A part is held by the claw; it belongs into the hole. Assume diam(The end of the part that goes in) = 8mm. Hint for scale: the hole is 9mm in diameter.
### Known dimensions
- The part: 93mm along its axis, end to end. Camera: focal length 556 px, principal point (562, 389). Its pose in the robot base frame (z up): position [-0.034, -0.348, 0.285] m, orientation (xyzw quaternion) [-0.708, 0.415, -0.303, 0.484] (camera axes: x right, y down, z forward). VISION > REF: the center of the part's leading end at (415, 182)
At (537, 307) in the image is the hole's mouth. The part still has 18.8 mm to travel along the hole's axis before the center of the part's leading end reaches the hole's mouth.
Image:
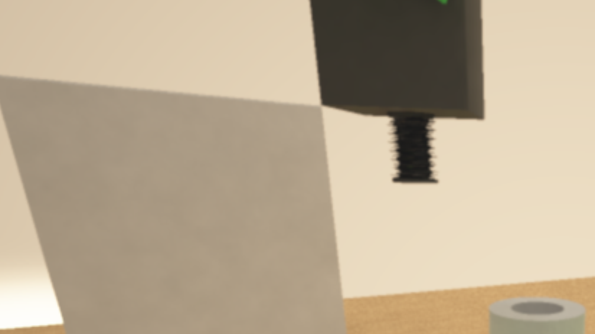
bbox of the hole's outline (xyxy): [510, 301, 564, 314]
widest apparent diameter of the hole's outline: 54 px
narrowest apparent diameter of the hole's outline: 13 px
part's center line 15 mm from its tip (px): (409, 81)
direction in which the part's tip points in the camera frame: [-0.03, 0.92, 0.38]
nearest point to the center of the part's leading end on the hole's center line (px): (539, 188)
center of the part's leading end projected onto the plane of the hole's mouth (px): (422, 294)
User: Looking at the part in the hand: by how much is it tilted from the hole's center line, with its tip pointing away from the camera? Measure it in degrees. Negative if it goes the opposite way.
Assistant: 0
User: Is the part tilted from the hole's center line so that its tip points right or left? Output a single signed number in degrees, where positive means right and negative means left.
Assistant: 0
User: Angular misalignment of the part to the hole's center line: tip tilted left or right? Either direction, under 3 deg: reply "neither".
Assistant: neither
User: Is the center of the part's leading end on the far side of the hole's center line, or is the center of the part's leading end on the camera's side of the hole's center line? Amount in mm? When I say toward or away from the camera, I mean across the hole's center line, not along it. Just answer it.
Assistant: 10.6 mm to the far side
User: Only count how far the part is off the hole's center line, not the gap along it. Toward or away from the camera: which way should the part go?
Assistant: Toward the camera
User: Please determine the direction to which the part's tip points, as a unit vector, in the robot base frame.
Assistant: [0.03, 0.02, -1.00]
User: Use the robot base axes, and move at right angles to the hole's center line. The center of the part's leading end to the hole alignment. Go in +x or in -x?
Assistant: +x
